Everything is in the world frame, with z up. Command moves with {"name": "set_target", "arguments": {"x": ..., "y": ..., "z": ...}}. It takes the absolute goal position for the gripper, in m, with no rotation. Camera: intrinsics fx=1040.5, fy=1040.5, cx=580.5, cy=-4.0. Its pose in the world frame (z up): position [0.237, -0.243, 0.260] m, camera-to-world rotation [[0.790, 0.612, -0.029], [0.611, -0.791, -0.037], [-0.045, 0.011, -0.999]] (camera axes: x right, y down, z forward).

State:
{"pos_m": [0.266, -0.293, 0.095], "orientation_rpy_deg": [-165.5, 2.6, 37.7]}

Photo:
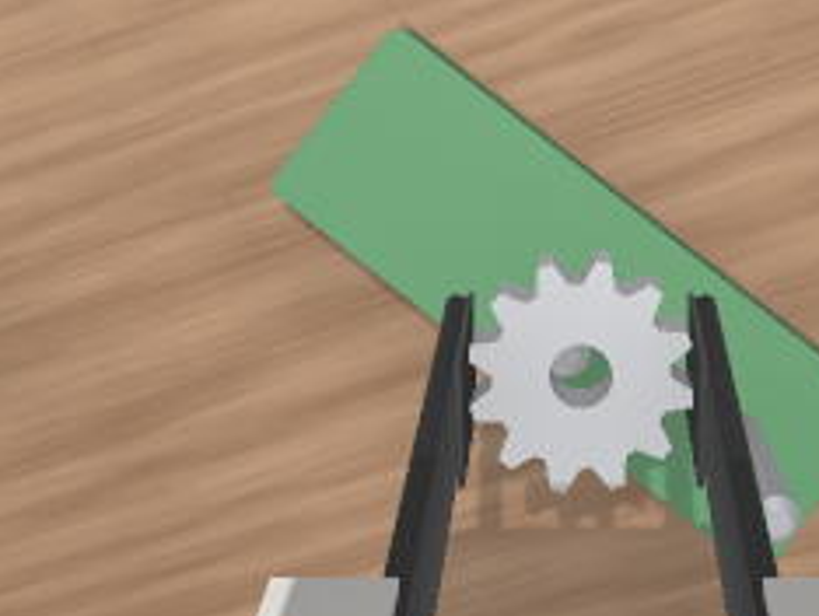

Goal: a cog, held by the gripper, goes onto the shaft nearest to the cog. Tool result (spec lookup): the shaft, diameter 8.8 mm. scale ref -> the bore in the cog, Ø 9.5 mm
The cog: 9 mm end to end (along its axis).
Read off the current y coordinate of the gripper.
-0.293 m

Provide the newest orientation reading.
[-165.5, 2.6, 37.7]

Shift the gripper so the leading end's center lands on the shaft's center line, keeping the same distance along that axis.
{"name": "set_target", "arguments": {"x": 0.270, "y": -0.302, "z": 0.096}}

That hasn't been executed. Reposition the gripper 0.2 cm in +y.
{"name": "set_target", "arguments": {"x": 0.266, "y": -0.291, "z": 0.095}}
